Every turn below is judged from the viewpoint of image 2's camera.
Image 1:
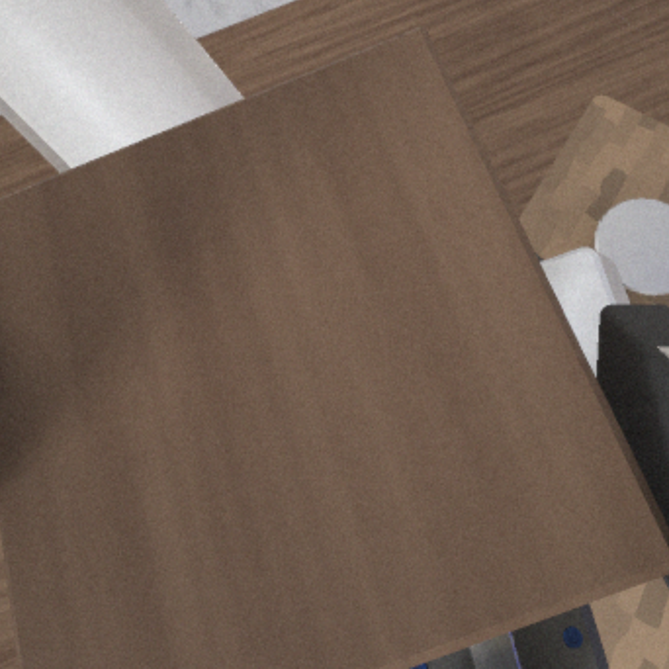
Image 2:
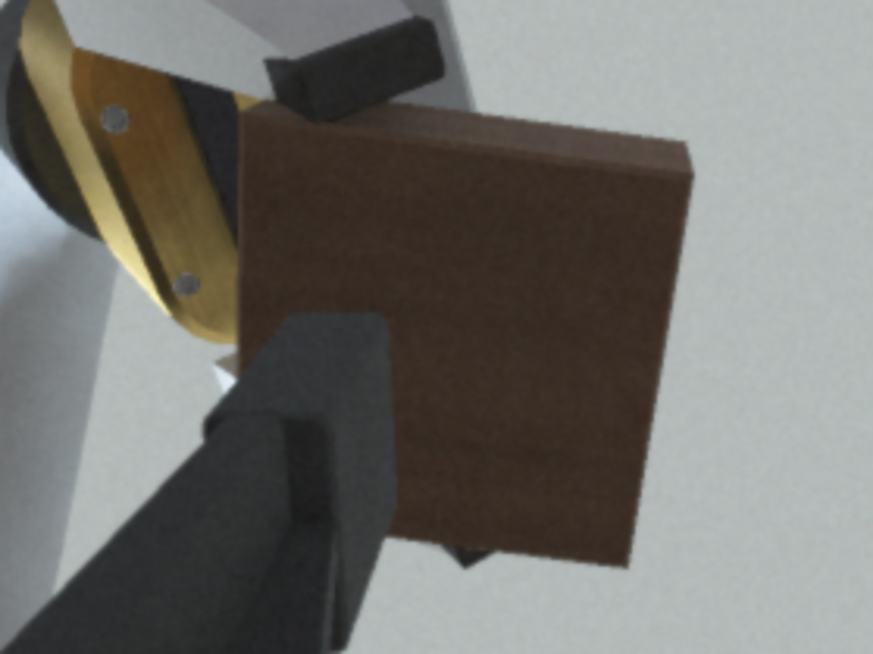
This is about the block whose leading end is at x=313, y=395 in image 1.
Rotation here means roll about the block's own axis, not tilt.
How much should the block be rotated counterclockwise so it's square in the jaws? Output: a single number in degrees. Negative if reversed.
19
